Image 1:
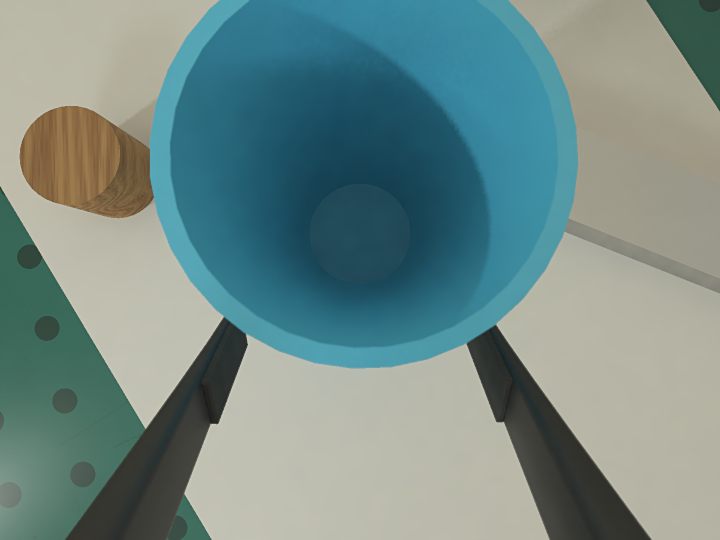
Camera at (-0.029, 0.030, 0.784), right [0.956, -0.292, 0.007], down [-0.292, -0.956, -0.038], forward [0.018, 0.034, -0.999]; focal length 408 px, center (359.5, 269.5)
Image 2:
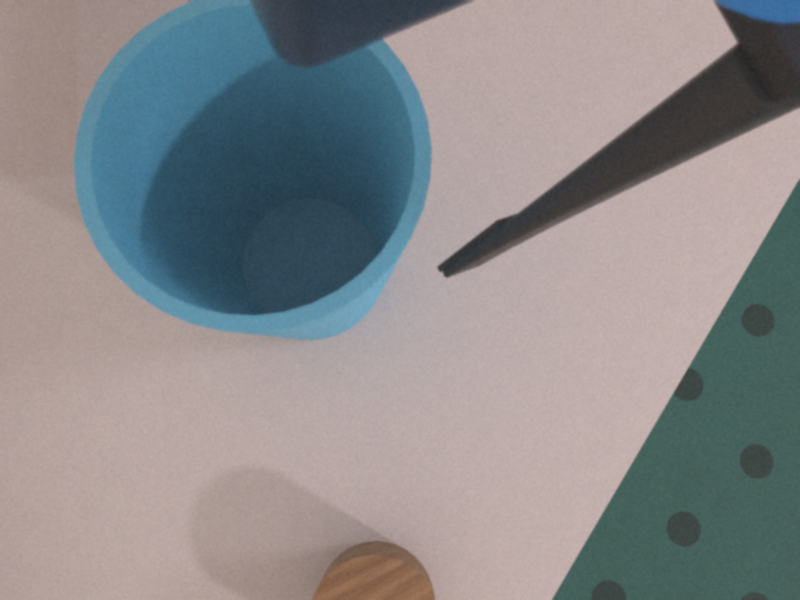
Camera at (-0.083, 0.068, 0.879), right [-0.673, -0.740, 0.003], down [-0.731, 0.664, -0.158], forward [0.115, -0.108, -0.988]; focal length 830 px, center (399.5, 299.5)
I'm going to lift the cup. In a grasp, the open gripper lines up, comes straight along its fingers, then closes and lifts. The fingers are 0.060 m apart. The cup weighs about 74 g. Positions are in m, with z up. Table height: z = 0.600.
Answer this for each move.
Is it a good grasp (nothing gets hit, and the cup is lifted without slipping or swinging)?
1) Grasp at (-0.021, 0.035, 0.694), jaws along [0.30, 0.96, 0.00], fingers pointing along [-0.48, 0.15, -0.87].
Yes.
